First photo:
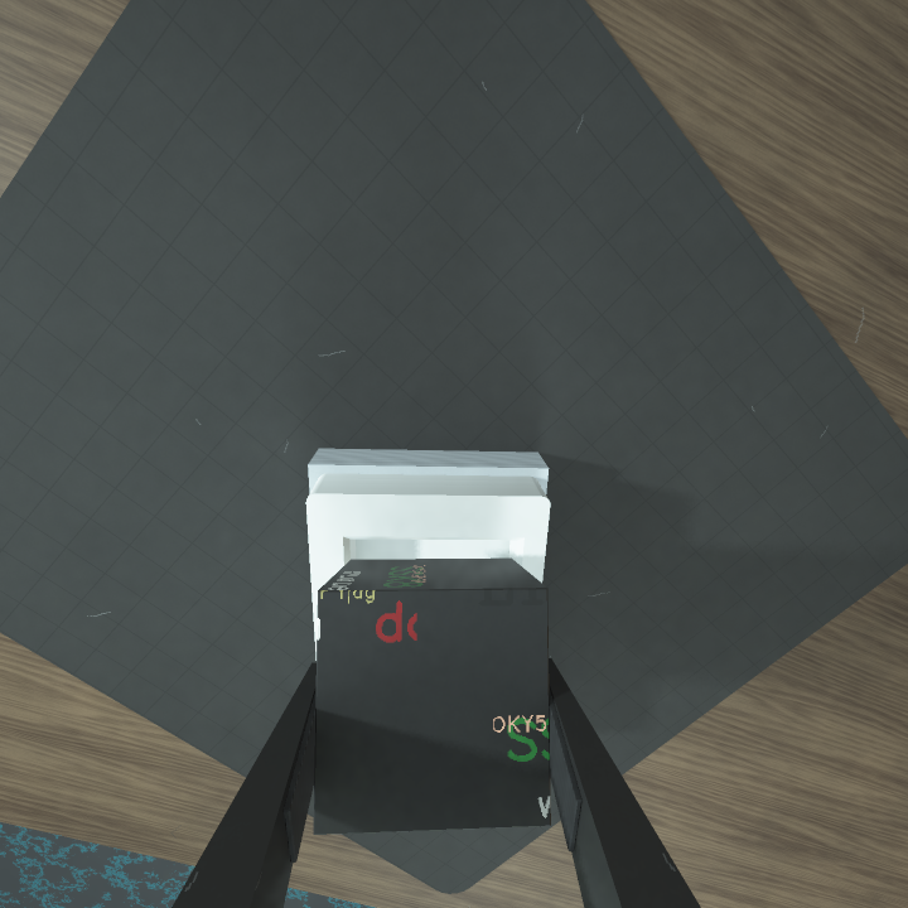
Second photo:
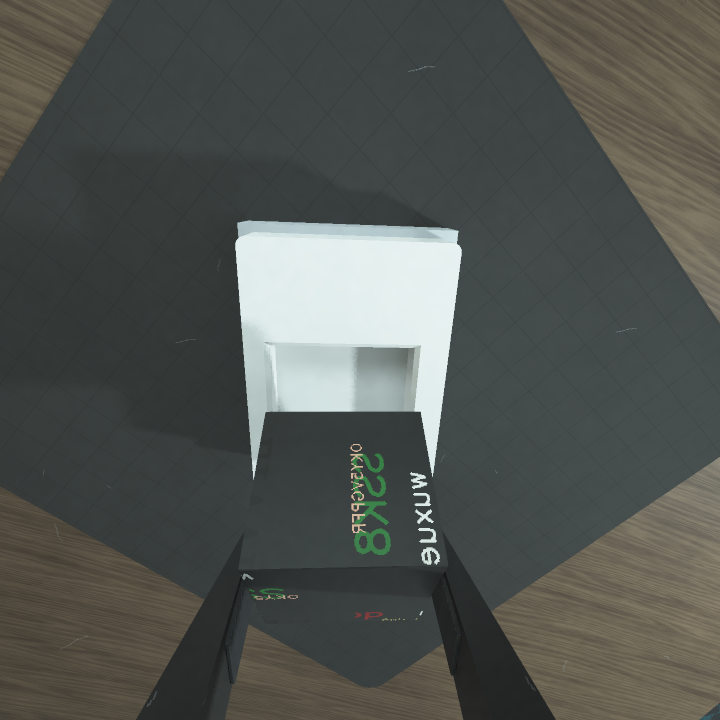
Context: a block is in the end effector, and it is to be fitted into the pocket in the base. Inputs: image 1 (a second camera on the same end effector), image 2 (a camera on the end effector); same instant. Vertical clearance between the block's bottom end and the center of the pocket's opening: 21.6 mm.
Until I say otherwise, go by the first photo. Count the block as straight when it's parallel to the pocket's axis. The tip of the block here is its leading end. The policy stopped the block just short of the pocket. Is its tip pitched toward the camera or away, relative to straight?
Its tip is pitched away from the camera.
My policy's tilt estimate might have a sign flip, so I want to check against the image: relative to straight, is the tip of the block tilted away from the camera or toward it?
The tip is tilted away from the camera.
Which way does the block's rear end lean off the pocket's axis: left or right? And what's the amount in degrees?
0 deg
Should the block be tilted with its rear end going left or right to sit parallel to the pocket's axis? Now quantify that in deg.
0 deg
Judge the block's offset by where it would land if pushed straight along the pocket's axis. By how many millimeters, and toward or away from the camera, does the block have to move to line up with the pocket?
5.7 mm away from the camera.
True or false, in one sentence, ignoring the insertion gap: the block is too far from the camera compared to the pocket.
False, it is not too far from the camera.
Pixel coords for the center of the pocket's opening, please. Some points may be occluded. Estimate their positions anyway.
[432, 614]
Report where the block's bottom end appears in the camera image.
[431, 640]
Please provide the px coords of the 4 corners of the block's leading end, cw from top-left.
[350, 559], [511, 558], [512, 722], [348, 726]
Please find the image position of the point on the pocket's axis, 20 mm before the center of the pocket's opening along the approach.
[433, 651]
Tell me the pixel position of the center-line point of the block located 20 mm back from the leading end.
[432, 662]
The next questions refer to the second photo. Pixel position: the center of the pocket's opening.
[341, 412]
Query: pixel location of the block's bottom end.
[343, 453]
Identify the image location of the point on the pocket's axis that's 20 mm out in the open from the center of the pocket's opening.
[341, 438]
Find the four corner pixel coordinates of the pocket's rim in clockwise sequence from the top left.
[268, 346], [415, 349], [404, 469], [275, 469]
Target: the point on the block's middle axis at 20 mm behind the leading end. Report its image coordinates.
[343, 503]
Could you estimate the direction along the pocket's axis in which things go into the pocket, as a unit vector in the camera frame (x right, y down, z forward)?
[-0.05, -0.37, 0.93]
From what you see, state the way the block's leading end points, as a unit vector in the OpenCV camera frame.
[-0.03, -0.70, 0.72]
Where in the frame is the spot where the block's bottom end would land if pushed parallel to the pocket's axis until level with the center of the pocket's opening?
[342, 424]
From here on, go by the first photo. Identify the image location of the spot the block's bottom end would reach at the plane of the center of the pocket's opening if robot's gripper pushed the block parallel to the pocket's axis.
[431, 600]
